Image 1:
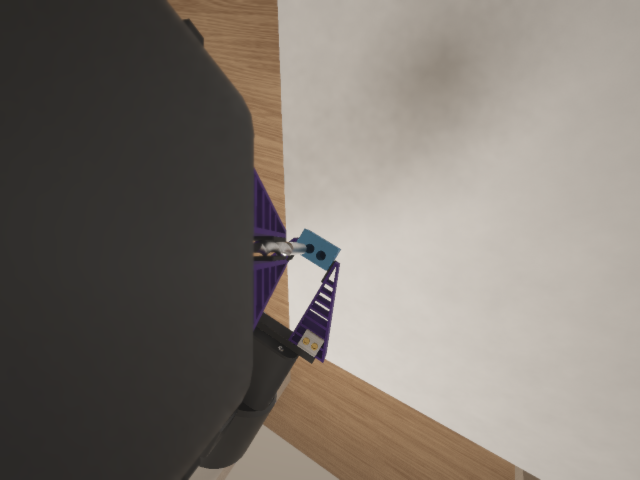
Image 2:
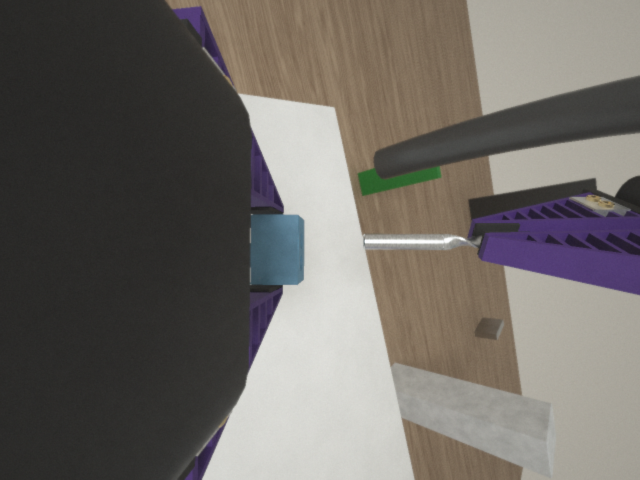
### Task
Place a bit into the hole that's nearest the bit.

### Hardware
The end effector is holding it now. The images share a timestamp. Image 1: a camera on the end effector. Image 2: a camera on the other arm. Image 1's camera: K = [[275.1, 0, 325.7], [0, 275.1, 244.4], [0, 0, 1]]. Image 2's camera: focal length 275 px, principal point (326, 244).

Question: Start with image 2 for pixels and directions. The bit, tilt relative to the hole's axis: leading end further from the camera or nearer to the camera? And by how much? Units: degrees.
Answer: 0°
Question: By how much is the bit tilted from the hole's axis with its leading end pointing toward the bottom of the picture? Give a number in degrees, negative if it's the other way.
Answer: 0
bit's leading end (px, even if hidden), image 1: (301, 248)
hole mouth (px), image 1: (309, 248)
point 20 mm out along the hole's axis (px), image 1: (304, 248)
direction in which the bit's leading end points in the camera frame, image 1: [0.13, 0.01, 0.99]
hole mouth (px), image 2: (301, 241)
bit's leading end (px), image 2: (362, 241)
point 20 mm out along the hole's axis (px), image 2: (342, 241)
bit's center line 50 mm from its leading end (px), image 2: (470, 242)
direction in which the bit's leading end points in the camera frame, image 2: [-1.00, -0.01, 0.05]
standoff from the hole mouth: 2.9 cm
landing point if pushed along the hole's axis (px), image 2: (301, 241)
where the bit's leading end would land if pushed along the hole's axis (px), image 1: (309, 248)
